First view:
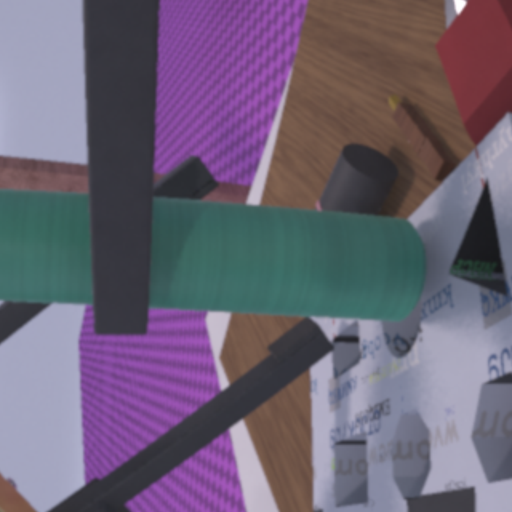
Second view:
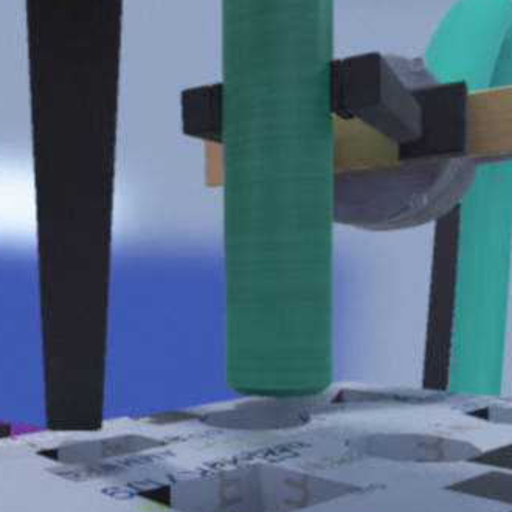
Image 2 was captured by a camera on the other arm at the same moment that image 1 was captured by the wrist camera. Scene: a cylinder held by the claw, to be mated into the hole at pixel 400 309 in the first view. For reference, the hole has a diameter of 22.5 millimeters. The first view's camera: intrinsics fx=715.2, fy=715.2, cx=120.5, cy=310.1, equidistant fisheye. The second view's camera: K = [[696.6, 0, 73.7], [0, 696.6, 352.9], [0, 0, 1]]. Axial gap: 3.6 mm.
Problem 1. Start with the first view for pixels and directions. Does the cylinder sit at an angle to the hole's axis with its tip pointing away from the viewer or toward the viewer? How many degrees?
away, 1 deg

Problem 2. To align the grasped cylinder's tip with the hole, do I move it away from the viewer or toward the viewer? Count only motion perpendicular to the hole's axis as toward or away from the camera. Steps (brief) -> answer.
The first view: tip at (407, 270), hole at (400, 309)
The second view: tip at (277, 391), hole at (253, 418)
Let g be the gap along the axis, d the offset away from the first view's camera, and s the offset downward in the first view
s ≈ -8.8 mm
In the first view it looks -1.1 mm out along the axis: 0.91 g + 0.42 d + 0.01 s = -1.1
In the second view it looks 5.1 mm across the axis (right is positive): -0.9 d + 0.44 s = 5.1
Solving: g = 3.5 mm, d = -10.0 mm
Final answer: away

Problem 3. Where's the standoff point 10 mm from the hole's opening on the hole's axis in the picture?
(361, 307)

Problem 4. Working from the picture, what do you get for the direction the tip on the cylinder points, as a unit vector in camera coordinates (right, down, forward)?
[1.00, 0.05, 0.07]

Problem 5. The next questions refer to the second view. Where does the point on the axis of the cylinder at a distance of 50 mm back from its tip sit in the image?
(276, 156)

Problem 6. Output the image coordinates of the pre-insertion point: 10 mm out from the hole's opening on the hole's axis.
(252, 369)

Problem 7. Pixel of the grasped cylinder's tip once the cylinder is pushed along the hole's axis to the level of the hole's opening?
(277, 407)

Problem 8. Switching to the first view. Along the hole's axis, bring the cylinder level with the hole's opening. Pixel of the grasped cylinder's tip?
(421, 271)
